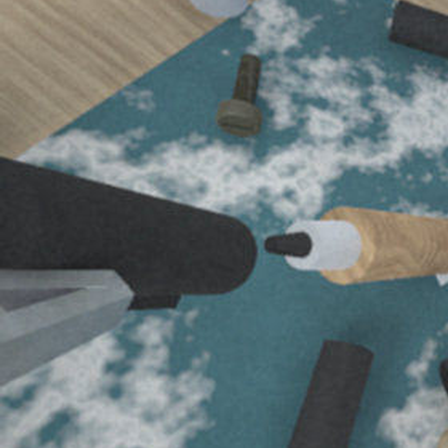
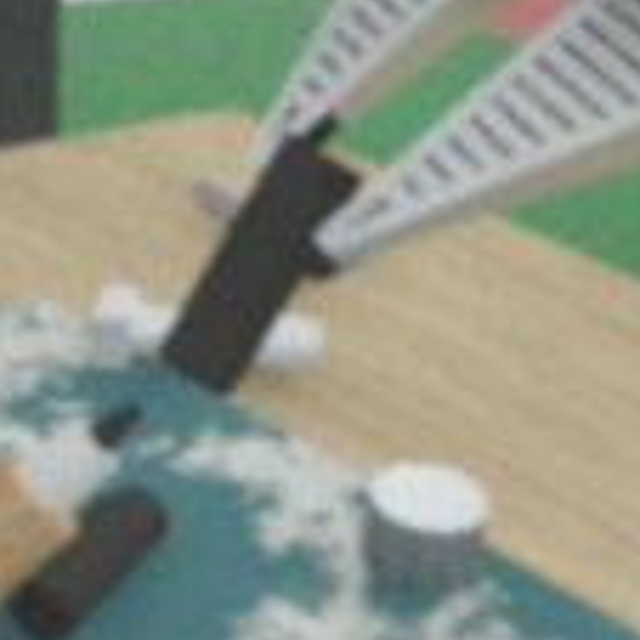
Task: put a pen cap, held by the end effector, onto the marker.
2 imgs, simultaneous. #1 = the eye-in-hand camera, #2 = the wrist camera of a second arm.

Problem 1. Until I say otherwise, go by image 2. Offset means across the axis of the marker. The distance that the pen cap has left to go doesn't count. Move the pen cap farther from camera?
No
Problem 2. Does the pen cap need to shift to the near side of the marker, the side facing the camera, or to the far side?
near
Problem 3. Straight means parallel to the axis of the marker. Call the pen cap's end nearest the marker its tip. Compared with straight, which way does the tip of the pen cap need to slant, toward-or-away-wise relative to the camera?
Toward the camera
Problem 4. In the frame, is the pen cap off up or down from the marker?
down
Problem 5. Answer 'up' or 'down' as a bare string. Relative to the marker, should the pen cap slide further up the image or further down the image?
up
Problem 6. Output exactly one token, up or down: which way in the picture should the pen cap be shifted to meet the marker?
up
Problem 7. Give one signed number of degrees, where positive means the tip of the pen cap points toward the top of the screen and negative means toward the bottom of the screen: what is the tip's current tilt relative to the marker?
-18.3
